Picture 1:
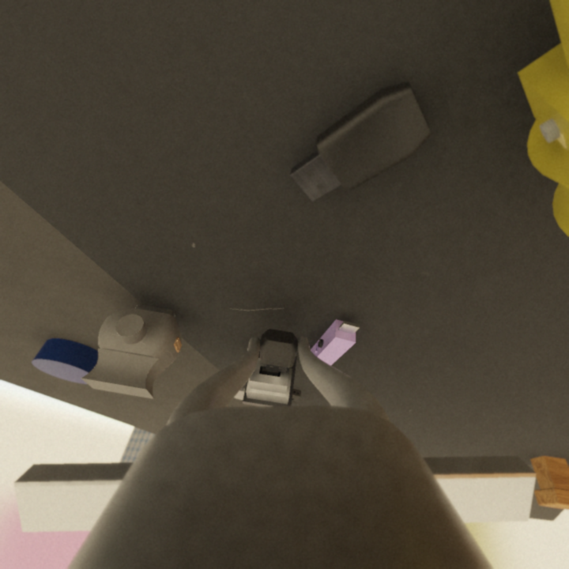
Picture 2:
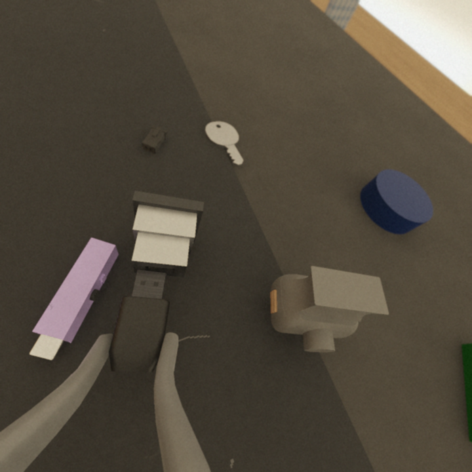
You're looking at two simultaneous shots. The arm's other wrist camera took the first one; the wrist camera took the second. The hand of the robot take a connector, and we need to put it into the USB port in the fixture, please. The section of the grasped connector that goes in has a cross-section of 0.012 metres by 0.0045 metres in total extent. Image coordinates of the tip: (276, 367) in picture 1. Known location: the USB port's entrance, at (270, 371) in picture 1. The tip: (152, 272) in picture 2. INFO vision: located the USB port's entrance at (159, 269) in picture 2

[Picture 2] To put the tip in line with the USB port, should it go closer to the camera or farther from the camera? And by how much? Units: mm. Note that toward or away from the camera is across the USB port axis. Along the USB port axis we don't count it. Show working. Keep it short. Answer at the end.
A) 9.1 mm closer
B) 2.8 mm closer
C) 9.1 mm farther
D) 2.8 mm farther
Picture 2: tip at (152, 272), USB port at (159, 269)
Picture 1: tip at (276, 367), USB port at (270, 371)
Let g be the gap along the axis, d the offset away from picture 2's camera, and s the offset to the right in picture 2
s ≈ -3.0 mm
In picture 2 it looks 1.7 mm out along the axis: 0.94 g + 0.35 d = 1.7
In picture 1 it looks 2.3 mm out along the axis: 0.37 g + 0.91 d + 0.17 s = 2.3
Solving: g = 0.8 mm, d = 2.8 mm
=> B

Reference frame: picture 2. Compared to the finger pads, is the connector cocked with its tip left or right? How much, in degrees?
3° right

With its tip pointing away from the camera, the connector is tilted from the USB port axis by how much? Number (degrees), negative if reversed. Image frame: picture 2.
0

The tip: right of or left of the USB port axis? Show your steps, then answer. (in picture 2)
Tip at (152, 272), USB port at (159, 269)
Gap along the axis ≈ 0.8 mm
Pushed straight in, it lands at (152, 270)
Its miss has a component of 7.1 px left
Scale that way ≈ 2.38 px/mm
Offset = 7.1 / 2.38 = 3.0 mm
=> left

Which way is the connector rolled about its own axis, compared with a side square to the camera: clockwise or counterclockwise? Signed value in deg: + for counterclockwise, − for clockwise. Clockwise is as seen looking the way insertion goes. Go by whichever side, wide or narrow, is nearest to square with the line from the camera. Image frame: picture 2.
4

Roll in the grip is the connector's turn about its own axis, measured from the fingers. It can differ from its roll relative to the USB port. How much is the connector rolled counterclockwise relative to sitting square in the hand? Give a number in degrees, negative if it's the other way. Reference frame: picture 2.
-9
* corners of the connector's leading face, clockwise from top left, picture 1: (266, 362), (286, 365), (285, 372), (265, 369)
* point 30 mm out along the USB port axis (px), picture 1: (271, 348)
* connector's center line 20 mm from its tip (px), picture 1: (278, 352)
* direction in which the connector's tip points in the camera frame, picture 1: [-0.07, 0.62, 0.78]
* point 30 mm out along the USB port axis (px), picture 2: (147, 344)
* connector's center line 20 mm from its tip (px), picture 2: (142, 319)
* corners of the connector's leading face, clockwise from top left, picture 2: (137, 269), (166, 272), (165, 275), (138, 272)
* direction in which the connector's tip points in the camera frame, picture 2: [0.02, -0.87, 0.48]
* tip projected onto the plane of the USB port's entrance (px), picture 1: (276, 368)

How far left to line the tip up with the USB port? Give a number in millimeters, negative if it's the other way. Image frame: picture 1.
3.4

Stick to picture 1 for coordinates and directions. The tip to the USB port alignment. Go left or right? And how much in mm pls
3.4 mm left
